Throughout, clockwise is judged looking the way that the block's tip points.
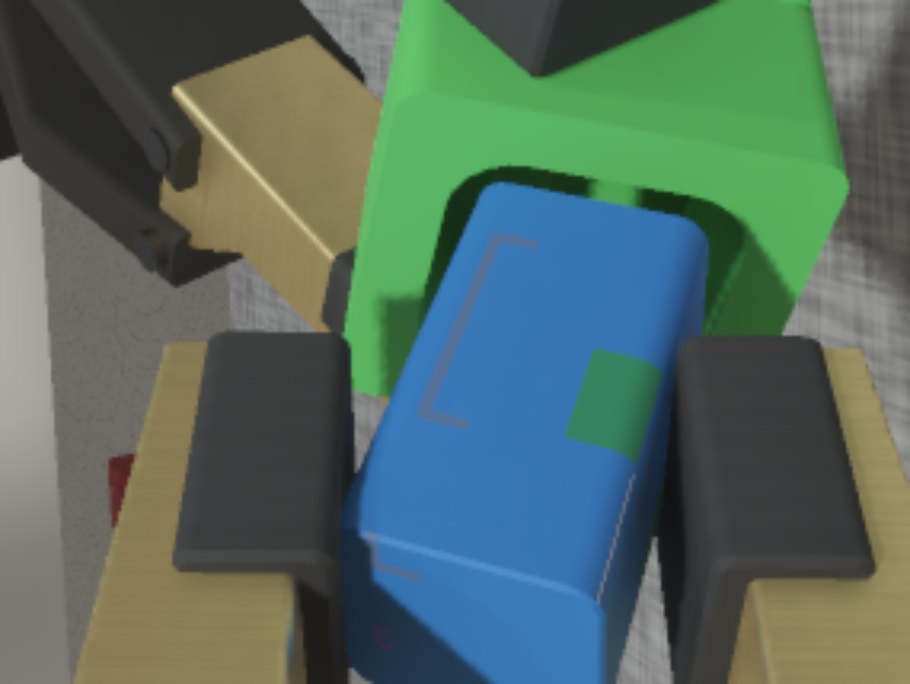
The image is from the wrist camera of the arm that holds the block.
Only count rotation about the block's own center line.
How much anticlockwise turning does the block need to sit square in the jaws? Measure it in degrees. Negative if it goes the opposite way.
-3

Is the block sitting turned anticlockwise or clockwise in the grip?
Anticlockwise
